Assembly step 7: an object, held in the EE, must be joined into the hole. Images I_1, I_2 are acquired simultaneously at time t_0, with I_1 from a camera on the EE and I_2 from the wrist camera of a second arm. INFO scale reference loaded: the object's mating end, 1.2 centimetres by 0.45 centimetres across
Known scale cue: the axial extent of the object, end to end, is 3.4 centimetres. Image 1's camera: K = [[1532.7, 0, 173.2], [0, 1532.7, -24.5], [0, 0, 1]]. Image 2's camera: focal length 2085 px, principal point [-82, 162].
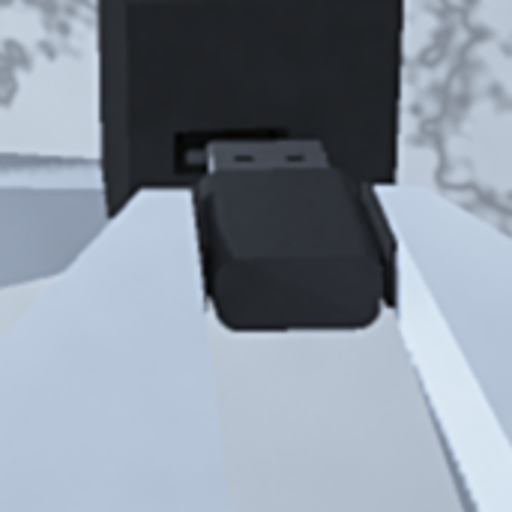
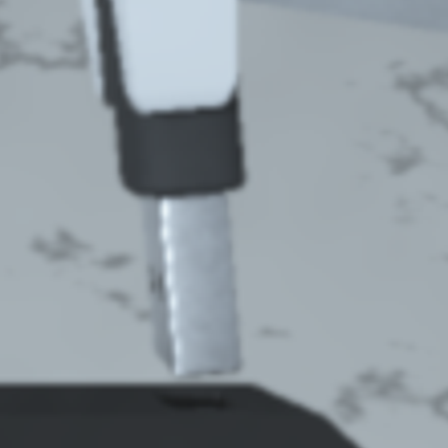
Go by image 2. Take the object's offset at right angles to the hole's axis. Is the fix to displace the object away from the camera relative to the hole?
No
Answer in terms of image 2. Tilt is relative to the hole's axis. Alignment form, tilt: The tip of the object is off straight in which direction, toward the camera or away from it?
The tip is off straight by 5° away from the camera.
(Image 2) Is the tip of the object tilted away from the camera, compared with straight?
Yes
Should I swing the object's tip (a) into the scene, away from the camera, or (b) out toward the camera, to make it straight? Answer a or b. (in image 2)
b
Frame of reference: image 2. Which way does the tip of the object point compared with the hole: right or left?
Right
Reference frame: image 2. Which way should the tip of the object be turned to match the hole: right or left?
Left
